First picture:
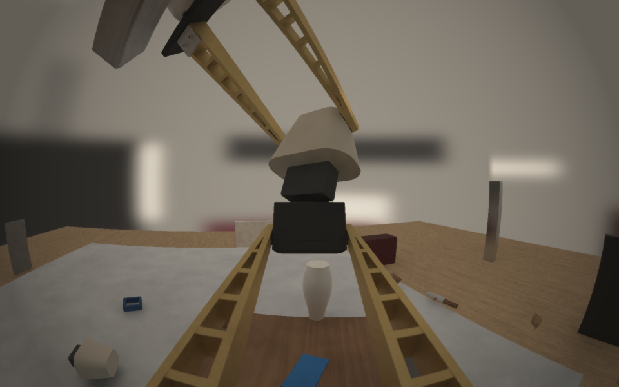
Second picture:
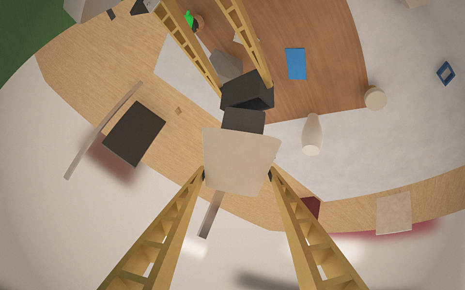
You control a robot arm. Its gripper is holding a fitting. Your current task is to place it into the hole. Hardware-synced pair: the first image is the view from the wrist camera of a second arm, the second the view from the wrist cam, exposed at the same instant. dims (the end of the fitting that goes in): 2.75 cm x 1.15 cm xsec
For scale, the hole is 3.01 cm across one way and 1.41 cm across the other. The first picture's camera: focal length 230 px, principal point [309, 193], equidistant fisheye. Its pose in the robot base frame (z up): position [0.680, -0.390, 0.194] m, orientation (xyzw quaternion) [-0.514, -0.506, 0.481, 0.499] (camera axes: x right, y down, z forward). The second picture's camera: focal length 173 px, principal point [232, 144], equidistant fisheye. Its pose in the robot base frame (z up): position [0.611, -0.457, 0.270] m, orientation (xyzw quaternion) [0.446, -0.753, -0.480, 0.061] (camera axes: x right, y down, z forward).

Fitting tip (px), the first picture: [306, 198]
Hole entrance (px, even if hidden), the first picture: [309, 207]
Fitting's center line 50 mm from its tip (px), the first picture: [321, 126]
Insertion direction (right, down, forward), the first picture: [0.00, 0.94, -0.34]
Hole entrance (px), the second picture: [246, 108]
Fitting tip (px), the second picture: [246, 111]
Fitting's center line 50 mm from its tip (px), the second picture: [232, 183]
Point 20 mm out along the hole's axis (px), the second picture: [244, 134]
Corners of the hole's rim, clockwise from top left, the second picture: [224, 109], [258, 97], [269, 107], [236, 116]
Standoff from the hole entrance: 4 mm
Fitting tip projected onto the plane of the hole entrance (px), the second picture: [246, 106]
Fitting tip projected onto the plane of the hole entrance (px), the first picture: [306, 206]
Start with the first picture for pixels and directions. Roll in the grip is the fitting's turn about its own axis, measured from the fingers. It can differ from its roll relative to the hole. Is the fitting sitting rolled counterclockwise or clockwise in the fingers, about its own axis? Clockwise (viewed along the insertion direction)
Counterclockwise
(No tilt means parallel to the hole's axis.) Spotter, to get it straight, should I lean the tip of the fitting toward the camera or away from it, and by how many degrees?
Away from the camera, 3.2°
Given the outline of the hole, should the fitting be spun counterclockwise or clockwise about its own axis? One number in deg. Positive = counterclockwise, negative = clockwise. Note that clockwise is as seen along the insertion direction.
32.3
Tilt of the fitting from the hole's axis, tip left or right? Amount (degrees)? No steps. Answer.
Left, 10.9°
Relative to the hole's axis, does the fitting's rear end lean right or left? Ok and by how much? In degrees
Right, 10.9°
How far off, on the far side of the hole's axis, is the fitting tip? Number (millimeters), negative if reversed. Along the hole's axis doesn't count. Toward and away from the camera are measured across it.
-2
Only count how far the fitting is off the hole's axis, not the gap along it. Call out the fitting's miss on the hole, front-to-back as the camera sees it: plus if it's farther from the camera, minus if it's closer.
-2 mm
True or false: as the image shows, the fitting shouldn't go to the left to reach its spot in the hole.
True
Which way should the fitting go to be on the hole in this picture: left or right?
right
